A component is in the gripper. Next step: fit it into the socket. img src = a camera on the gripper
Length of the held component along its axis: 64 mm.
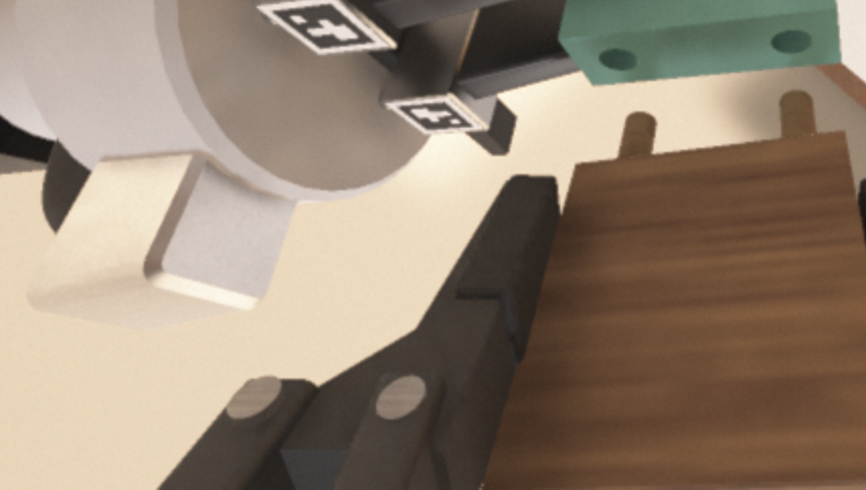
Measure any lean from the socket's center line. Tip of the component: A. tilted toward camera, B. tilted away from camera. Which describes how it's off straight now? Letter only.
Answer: B

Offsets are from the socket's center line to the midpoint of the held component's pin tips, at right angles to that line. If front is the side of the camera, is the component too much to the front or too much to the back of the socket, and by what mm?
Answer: Too much to the back, 18.3 mm.

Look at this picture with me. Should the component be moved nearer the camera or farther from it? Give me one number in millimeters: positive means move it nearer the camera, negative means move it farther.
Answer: +18.3 mm

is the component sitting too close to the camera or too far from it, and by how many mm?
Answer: too far from the camera, 18.3 mm

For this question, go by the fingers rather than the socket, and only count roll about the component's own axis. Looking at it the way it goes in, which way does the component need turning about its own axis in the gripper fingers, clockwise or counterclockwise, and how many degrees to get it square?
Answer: 14° clockwise

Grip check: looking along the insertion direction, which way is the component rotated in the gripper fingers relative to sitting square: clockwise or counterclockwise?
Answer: Counterclockwise

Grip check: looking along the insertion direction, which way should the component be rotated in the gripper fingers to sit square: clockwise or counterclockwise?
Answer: Clockwise

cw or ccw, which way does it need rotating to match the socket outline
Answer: cw

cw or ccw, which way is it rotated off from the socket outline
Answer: ccw

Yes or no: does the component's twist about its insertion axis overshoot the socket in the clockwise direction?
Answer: No

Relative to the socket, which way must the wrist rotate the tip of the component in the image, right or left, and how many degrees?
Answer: Left, 2 degrees

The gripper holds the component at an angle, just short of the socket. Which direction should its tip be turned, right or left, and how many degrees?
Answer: Left, 2 degrees

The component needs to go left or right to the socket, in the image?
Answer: Left

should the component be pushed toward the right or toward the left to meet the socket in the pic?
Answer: toward the left

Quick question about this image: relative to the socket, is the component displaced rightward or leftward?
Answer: It's displaced rightward.
